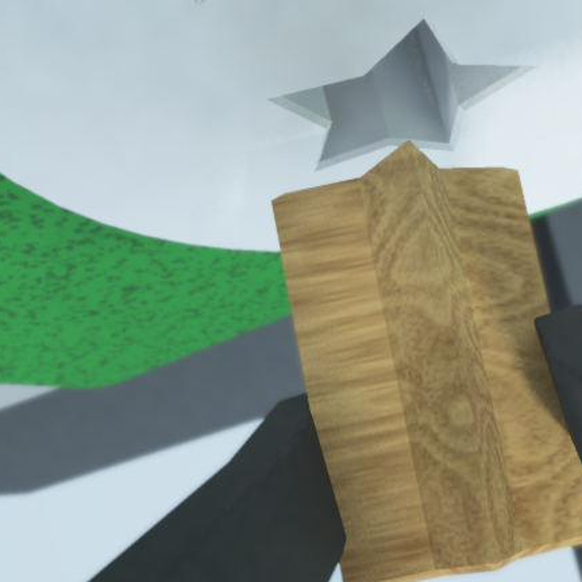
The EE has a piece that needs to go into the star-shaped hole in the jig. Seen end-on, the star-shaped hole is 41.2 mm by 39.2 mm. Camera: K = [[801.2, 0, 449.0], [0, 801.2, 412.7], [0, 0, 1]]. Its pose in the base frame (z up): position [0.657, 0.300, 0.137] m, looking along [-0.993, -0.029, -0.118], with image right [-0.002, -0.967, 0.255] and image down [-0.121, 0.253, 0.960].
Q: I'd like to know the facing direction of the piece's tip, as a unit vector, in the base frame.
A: [0.01, -0.05, -1.00]
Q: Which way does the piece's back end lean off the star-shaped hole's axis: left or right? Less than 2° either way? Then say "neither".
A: left
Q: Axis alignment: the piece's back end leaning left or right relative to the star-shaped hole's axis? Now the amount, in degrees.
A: left, 3°
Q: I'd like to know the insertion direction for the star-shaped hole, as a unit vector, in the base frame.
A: [0.00, 0.00, -1.00]
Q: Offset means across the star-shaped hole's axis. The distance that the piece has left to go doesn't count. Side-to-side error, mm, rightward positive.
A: -5.1 mm
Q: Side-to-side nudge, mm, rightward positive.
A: 5.1 mm
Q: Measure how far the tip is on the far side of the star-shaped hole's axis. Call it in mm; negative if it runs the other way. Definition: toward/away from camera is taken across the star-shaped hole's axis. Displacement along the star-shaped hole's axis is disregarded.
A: -1.4
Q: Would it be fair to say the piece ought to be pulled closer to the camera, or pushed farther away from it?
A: pushed
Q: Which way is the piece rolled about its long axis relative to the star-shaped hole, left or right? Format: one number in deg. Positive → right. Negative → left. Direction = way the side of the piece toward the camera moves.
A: -3
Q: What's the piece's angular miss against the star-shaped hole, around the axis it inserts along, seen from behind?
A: 3 degrees counterclockwise
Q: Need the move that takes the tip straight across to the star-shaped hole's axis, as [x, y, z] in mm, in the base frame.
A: [-1.1, -5.2, 0.0]
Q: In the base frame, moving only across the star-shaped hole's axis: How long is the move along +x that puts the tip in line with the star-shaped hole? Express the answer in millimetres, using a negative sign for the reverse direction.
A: -1.1
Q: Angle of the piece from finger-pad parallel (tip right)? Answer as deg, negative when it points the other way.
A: 5
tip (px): (392, 194)
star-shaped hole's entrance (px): (401, 106)
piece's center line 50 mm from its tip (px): (454, 496)
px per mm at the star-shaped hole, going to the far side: 3.0
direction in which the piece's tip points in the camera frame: [-0.20, -0.97, 0.11]
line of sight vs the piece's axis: 68°
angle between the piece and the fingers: 65°
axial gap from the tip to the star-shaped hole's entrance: 14.8 mm
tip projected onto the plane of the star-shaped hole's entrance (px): (370, 111)
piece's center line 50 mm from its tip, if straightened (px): (471, 492)
